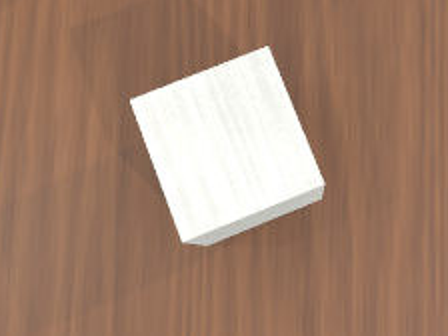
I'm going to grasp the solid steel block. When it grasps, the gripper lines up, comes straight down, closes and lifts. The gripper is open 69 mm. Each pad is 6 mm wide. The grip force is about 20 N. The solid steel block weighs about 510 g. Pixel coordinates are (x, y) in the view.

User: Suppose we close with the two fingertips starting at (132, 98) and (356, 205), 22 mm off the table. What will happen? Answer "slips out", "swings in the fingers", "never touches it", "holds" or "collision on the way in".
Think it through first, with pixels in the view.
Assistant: Way in: clear.
The fingers overlap it by 27 mm from their tips.
Width at the pads: 51 mm
Once gripped, the pads press on it about 5° from head-on.
Weight: about 510 g
Center of mass: (235, 154), 2 mm horizontally from the middle of where it's gripped
The pads can hold that.
Answer: holds
